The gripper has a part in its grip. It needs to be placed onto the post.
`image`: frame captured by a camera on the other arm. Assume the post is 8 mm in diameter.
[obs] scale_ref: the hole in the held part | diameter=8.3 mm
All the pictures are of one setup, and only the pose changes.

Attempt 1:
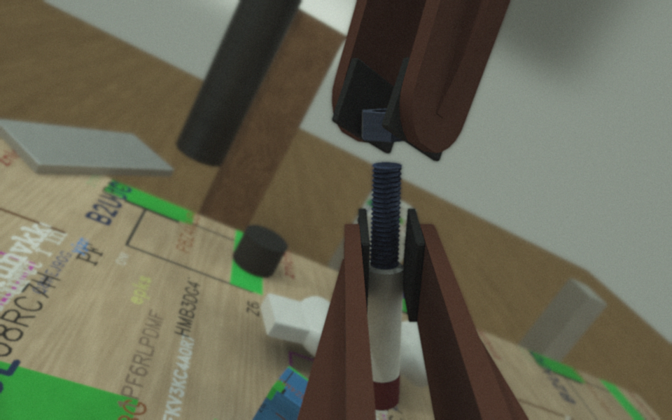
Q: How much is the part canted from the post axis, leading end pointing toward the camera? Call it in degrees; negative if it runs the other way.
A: 0
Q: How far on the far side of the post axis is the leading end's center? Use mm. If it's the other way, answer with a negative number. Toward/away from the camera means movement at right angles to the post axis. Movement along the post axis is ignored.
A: 0
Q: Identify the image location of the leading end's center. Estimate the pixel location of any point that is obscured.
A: x=387, y=138

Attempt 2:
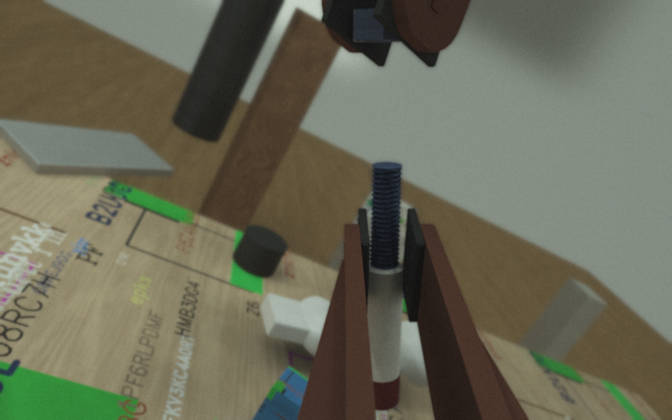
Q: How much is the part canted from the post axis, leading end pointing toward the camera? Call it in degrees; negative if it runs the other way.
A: 0
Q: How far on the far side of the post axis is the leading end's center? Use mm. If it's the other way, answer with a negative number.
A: 1
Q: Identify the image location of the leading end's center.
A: x=380, y=41

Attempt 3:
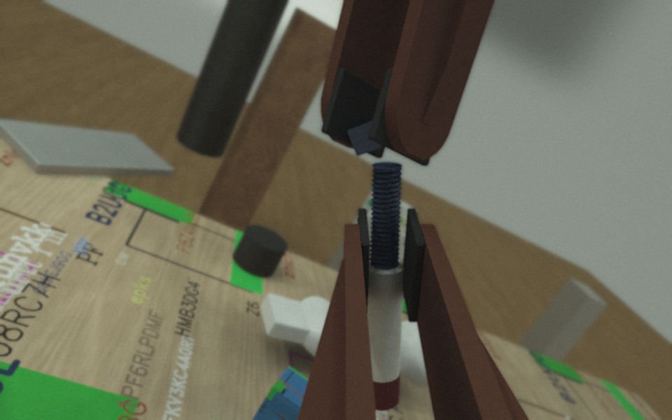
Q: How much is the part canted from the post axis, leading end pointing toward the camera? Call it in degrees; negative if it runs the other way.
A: 6
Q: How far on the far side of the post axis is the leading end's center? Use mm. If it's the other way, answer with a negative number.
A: 0
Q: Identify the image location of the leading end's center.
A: x=380, y=146

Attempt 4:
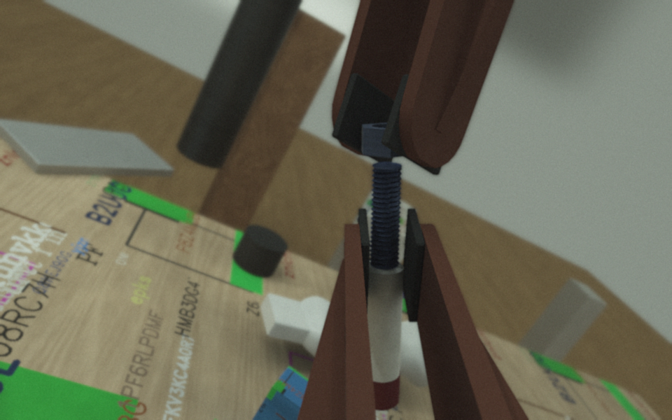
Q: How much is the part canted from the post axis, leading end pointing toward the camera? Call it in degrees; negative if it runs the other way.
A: 0
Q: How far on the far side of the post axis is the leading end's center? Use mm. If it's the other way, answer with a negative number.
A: 0
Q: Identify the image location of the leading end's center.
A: x=387, y=153

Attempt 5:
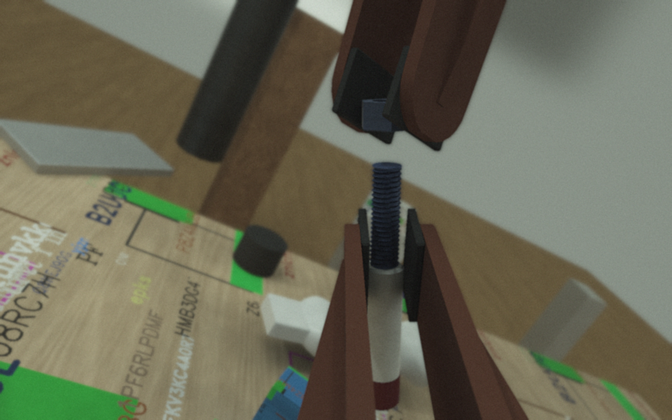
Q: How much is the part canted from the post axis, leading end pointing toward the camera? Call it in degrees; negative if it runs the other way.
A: 0
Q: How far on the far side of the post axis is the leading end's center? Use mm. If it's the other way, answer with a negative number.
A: 0
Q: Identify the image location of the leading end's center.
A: x=388, y=128

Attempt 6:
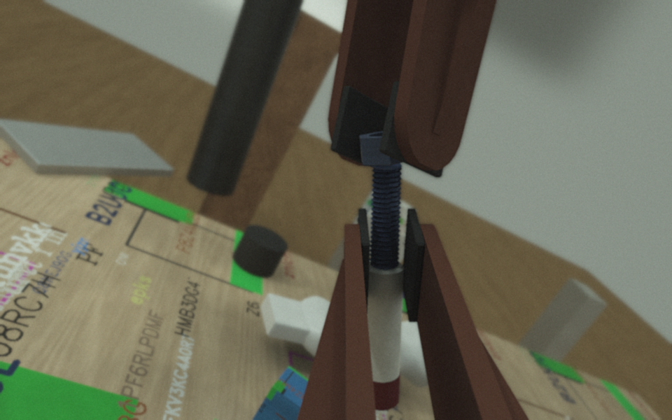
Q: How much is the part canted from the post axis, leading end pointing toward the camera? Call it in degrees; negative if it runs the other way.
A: 1
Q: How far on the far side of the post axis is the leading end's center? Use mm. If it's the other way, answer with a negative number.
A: 0
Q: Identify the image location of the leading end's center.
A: x=387, y=160

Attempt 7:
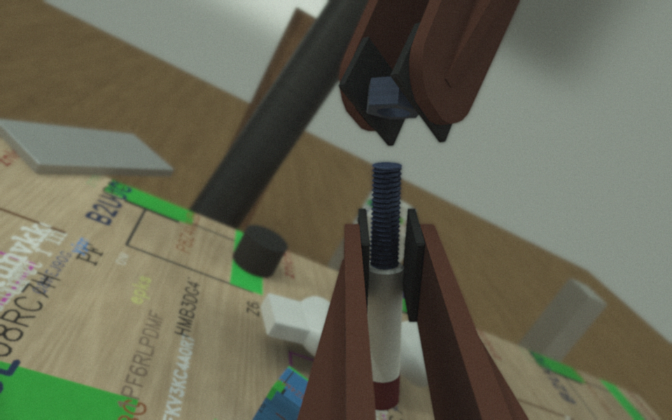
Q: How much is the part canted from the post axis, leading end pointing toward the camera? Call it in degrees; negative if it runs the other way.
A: 20
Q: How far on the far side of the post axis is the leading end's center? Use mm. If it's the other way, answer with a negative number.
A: -1
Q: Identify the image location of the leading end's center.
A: x=393, y=112

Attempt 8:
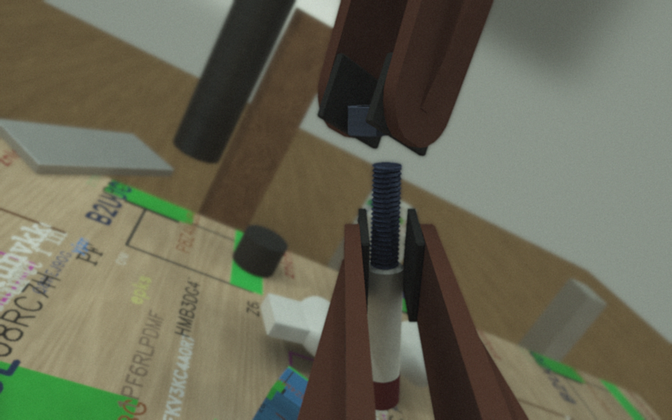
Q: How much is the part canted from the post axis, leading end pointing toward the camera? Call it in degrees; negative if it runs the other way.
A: 1
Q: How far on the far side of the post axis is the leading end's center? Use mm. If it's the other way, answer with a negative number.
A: 1
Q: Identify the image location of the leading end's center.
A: x=373, y=133
